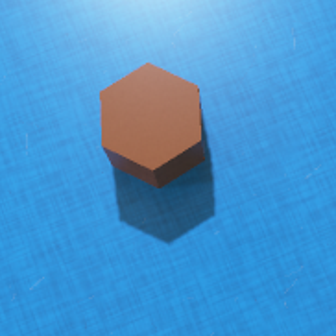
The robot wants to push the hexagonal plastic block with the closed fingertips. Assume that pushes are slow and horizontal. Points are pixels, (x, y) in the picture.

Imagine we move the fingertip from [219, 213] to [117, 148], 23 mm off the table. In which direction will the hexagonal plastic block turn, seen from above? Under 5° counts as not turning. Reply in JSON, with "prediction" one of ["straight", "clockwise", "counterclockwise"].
{"prediction": "clockwise"}
